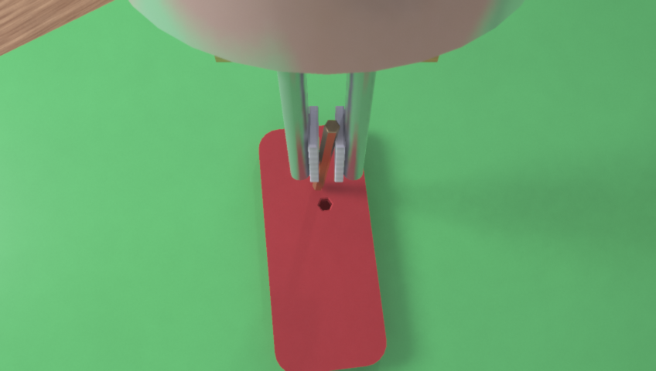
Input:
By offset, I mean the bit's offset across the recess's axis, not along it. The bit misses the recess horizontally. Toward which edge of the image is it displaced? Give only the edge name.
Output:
left
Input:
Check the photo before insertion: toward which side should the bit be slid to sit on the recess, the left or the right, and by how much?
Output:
The right, 2.7 mm
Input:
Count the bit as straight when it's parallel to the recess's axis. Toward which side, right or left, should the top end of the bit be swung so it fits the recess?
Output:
left
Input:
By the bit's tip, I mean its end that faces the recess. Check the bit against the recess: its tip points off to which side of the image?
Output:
Left
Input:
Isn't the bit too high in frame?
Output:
Yes
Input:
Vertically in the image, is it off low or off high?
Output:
High
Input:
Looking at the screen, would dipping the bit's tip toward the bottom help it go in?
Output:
No
